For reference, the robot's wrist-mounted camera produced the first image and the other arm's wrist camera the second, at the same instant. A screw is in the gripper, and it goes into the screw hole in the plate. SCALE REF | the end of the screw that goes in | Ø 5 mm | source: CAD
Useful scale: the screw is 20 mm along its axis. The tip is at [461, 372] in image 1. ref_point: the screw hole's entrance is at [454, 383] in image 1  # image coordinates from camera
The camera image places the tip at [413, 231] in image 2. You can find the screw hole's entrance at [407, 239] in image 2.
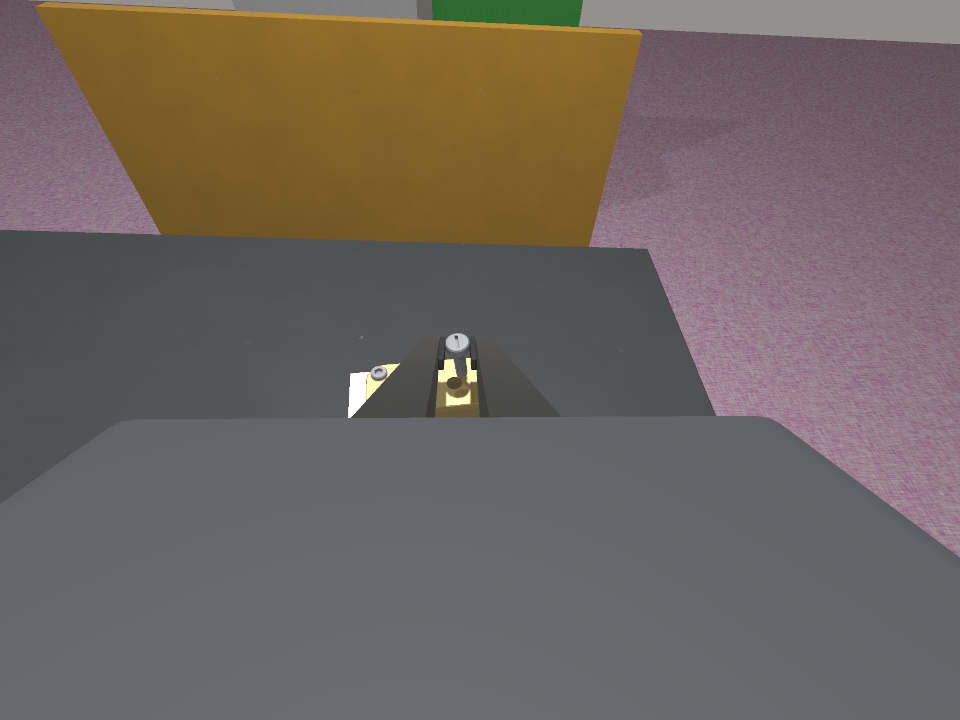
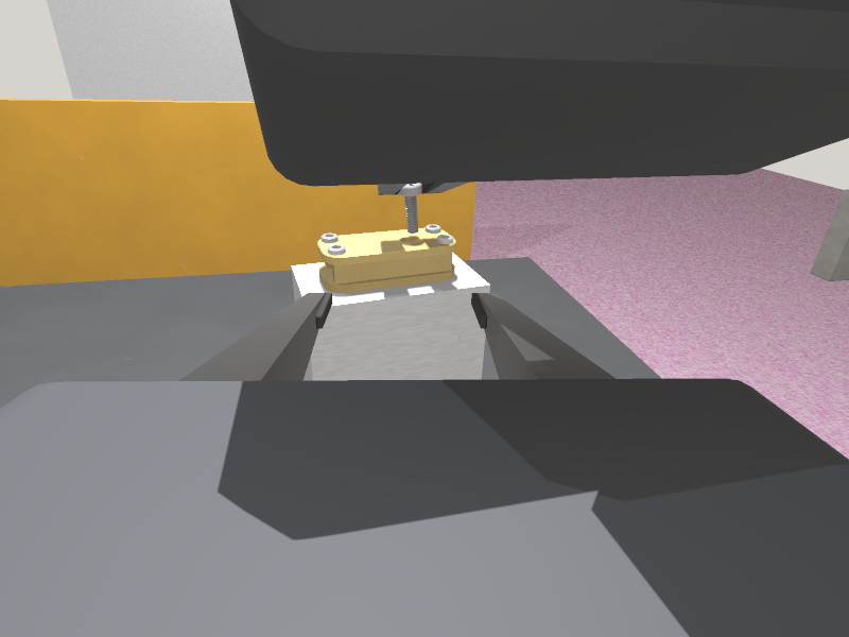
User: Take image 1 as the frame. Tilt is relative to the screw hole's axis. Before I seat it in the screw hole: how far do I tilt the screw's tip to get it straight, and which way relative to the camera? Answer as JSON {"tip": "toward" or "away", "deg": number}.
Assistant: {"tip": "toward", "deg": 3.8}
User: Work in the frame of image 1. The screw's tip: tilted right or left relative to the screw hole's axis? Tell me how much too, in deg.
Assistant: right, 5.7°
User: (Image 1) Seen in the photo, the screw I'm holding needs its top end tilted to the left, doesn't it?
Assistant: No
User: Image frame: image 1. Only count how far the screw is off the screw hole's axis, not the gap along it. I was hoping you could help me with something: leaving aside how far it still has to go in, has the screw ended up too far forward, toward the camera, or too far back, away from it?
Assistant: back
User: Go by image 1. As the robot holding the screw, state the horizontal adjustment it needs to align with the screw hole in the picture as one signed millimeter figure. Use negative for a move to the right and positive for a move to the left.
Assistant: +3.1 mm
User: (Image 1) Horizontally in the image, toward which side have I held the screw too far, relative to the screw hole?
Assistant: The right.
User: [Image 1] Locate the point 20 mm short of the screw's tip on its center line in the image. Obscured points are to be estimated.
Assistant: [457, 342]
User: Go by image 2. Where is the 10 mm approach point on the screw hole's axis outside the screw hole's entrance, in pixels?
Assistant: [407, 216]
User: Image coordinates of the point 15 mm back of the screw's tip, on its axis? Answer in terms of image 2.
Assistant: [410, 196]
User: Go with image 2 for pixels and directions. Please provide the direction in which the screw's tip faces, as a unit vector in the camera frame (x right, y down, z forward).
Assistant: [0.05, 0.84, 0.54]
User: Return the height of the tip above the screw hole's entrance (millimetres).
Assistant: 2.5 mm
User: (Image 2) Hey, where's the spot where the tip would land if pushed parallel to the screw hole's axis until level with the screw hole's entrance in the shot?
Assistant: [412, 236]
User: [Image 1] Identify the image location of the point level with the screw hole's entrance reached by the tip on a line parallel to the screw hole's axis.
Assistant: [461, 376]
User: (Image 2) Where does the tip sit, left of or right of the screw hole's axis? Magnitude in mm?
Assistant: right, 2.3 mm
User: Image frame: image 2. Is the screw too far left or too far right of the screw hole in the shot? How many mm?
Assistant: Right, 2.3 mm
